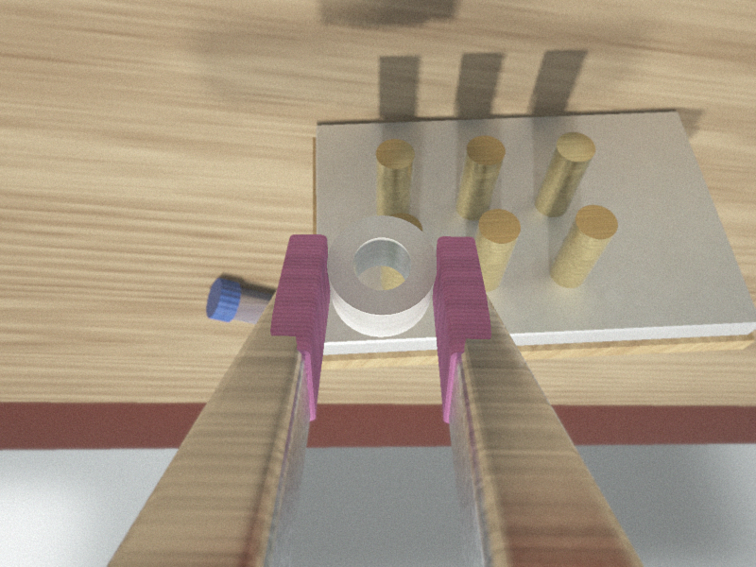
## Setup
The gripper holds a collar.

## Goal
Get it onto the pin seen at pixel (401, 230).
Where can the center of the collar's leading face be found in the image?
[380, 289]

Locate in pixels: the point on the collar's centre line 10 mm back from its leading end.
[381, 273]

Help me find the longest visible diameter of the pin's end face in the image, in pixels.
42

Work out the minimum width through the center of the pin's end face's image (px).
35

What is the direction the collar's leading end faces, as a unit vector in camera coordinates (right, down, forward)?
[-0.01, 0.40, 0.92]

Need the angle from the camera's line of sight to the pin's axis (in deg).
34

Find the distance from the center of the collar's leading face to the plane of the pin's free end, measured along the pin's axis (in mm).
12

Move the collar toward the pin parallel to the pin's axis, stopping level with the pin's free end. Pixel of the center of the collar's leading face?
[380, 310]

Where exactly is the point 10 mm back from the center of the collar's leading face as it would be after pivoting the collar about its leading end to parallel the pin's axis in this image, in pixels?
[381, 269]

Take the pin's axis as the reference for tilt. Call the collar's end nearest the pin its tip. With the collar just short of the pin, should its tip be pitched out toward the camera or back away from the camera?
Out toward the camera

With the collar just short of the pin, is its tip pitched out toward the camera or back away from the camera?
Back away from the camera

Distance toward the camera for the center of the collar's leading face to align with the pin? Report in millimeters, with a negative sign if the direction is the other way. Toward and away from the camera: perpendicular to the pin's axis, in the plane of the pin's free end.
-26

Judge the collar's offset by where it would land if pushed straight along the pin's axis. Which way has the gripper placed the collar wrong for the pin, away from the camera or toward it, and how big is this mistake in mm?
Toward the camera, 26 mm.

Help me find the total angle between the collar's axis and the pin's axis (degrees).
5
